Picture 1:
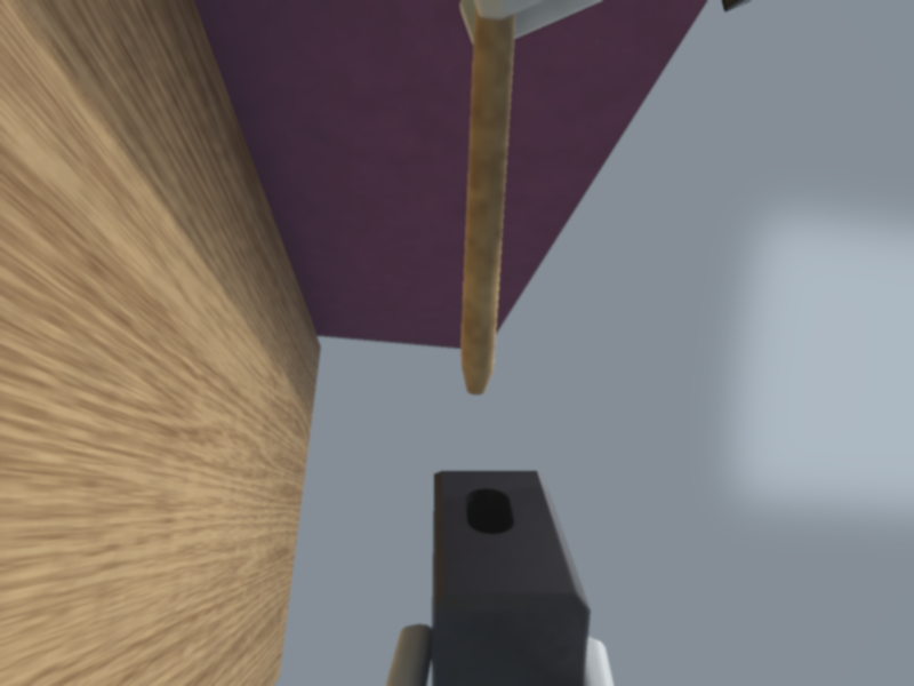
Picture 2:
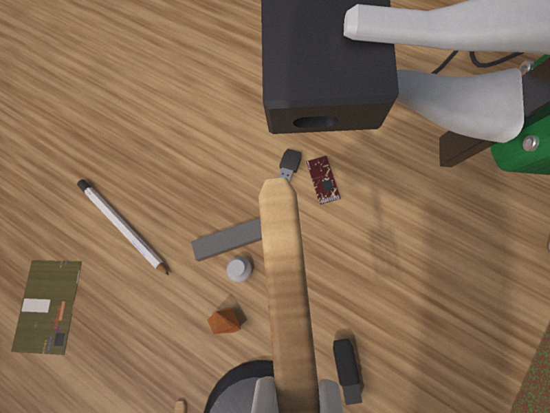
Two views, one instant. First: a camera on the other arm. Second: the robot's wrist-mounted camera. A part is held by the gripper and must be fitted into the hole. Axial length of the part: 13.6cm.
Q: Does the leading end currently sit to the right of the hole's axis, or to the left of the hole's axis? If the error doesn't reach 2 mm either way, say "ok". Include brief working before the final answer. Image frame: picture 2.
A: Leading end at [276, 180], hole at [315, 122]
Gap along the axis ≈ 14.4 mm
Pushed straight in, it lands at [274, 126]
Its miss has a component of 40.9 px to the left
Scale that way ≈ 3.88 px/mm
Offset = 40.9 / 3.88 = 10.5 mm
Final answer: left

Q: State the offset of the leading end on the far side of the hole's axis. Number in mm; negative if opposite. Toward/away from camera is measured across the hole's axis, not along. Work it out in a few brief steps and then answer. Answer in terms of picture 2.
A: Picture 2: leading end at [276, 180], hole at [315, 122]
Picture 1: leading end at [475, 386], hole at [489, 509]
Let g be the gap along the axis, d the offset away from picture 2's camera, and s the offset to the right in picture 2
s ≈ -10.5 mm
In picture 2 it looks 13.5 mm out along the axis: 0.91 g + 0.41 d + 0.03 s = 13.5
In picture 1 it looks -2.6 mm across the axis (right is positive): -0.99 d + 0.11 s = -2.6
Solving: g = 14.5 mm, d = 1.5 mm
Final answer: 1.5

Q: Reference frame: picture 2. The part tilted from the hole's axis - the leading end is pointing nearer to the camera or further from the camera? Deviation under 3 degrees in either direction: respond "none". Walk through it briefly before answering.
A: If it were straight, the part would be seen about 75° from end-on
It's seen about 73° from end-on
Its tail end leans 75 - 73 = 2° nearer to the camera, so its leading end points further from the camera
Final answer: none

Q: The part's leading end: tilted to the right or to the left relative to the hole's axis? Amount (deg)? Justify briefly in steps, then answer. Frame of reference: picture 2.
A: Leading end at [276, 180]
50 mm back along its center line: [297, 393]
If it were straight, that would be at [280, 392]
The difference has a component of 16.9 px to the right
At about 4.43 px/mm, that's 16.9 / 4.43 = 3.8 mm
Its tail end leans asin(3.8 / 50) = 4° that way, so its leading end points to the left
Final answer: 4 degrees left

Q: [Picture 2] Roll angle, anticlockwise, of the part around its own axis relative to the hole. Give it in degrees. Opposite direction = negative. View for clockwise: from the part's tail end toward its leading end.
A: 0
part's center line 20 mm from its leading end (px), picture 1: [482, 254]
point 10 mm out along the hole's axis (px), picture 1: [491, 444]
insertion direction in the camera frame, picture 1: [-0.01, 0.96, 0.29]
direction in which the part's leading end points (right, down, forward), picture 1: [-0.03, 0.93, 0.36]
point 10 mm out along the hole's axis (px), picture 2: [317, 159]
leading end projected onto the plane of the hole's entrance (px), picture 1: [473, 472]

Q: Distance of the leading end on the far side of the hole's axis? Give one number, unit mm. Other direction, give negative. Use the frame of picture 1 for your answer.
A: 10.4

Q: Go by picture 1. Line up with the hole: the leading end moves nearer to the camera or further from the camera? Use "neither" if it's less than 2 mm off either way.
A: nearer
